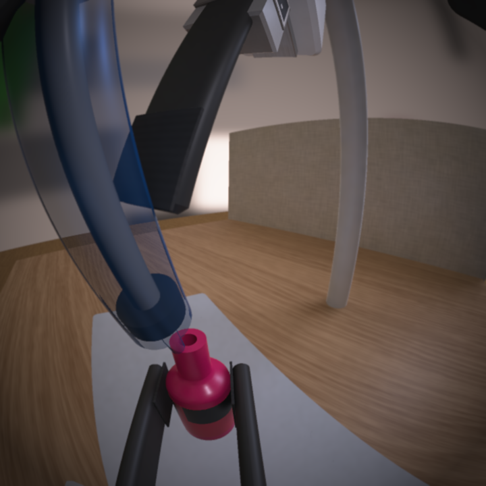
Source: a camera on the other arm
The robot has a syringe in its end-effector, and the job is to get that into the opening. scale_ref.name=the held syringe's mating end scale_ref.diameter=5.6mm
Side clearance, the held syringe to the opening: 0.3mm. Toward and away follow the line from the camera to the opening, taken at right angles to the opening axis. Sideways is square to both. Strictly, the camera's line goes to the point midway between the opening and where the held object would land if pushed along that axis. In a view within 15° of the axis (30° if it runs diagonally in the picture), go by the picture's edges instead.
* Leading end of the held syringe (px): (177, 347)
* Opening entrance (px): (187, 339)
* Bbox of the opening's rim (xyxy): [178, 333, 197, 346]
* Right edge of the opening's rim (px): (196, 337)
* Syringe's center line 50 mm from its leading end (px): (94, 192)
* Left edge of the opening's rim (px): (178, 341)
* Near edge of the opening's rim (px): (189, 345)
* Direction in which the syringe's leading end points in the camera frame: [0.08, 0.78, 0.62]

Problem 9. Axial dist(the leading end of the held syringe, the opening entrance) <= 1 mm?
Yes
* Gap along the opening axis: 1.0 mm
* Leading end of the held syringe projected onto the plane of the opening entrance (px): (178, 349)
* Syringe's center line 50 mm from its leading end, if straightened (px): (147, 169)

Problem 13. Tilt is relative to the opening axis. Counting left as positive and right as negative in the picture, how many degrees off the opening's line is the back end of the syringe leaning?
10°

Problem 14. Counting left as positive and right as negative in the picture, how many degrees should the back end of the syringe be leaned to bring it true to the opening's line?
-10°

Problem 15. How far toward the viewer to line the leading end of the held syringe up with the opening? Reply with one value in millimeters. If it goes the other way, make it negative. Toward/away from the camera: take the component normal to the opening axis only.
-3.9

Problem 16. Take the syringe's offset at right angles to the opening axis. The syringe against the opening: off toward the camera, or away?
toward the camera

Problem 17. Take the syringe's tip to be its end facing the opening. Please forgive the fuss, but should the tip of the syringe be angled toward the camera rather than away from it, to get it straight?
Yes

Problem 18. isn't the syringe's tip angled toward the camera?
no
